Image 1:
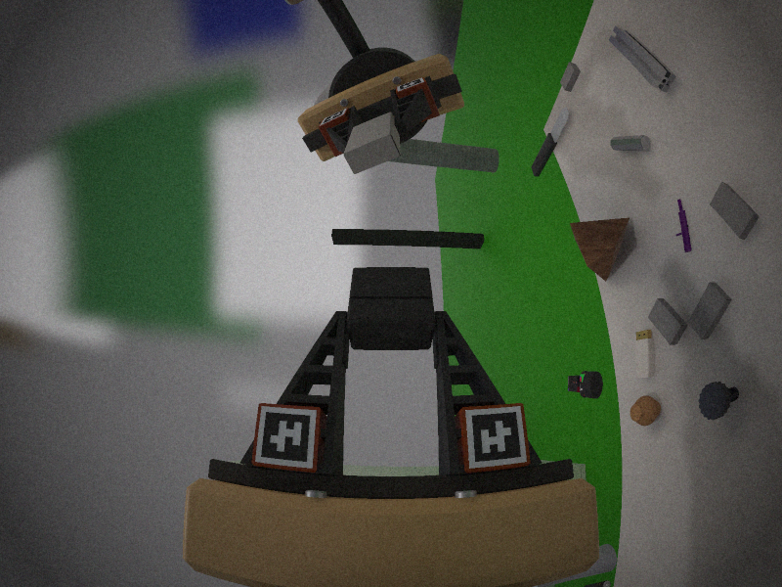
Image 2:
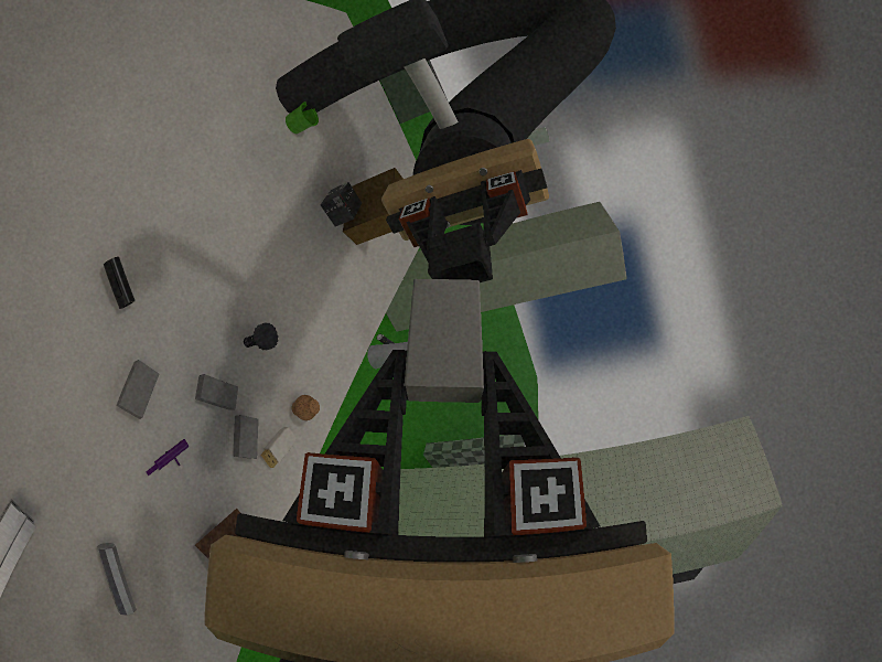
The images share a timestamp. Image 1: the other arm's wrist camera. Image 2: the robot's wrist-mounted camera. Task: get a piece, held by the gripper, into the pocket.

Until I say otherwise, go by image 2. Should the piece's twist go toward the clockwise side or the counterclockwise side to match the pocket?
counterclockwise
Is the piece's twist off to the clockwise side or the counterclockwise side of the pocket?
clockwise
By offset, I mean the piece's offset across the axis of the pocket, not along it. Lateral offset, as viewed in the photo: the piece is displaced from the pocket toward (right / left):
Left
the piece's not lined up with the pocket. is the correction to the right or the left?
to the right
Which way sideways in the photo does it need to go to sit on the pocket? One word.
right
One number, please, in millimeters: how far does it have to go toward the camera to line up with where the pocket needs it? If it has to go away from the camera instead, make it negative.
-34 mm
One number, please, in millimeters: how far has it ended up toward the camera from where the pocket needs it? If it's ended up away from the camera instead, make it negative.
+34 mm
